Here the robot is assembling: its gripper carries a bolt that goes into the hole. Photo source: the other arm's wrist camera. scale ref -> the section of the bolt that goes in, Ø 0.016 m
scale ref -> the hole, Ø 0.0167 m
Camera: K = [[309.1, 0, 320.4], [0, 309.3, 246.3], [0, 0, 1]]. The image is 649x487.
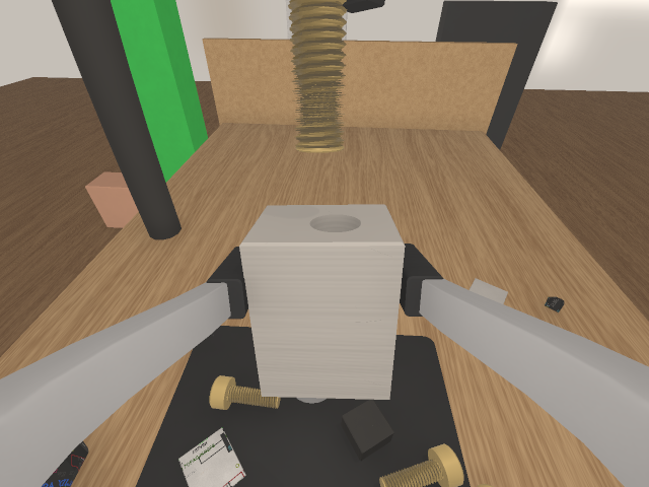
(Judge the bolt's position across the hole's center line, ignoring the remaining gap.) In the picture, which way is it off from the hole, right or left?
left
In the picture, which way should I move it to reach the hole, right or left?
right
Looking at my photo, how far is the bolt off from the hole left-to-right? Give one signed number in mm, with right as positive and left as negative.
-4.6 mm
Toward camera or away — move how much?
7.5 mm toward the camera.
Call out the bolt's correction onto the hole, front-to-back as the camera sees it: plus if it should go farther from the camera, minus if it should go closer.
-7.5 mm
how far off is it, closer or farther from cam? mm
farther, 7.5 mm
